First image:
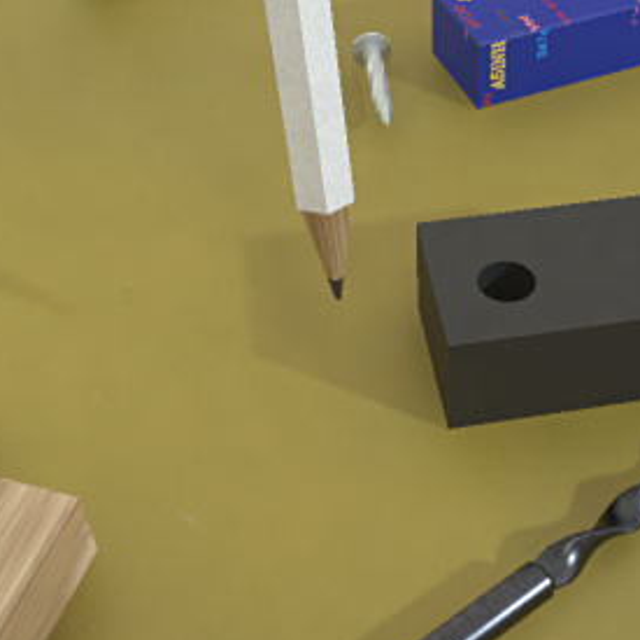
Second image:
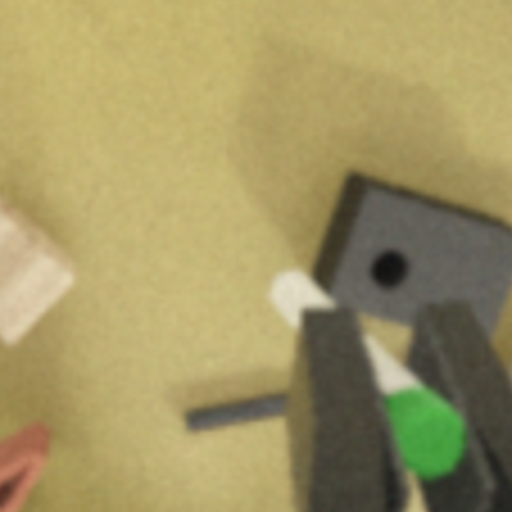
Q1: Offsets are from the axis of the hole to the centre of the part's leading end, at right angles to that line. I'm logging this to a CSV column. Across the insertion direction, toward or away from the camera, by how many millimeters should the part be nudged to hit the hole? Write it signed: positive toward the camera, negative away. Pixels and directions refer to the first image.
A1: -12.8
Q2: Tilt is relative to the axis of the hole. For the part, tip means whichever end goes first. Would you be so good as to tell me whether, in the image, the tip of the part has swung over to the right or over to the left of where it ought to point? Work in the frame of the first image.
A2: It has swung 3° over to the right.
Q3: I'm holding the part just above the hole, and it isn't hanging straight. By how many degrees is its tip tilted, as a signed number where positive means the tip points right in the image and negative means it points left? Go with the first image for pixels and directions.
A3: 3°
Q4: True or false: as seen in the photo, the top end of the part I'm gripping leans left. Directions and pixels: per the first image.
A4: True
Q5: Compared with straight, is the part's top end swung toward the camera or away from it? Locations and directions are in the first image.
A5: The top end is swung away from the camera.
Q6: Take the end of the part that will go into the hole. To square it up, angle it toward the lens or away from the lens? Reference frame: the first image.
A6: Away from the lens
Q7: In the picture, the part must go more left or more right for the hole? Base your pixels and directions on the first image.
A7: More right
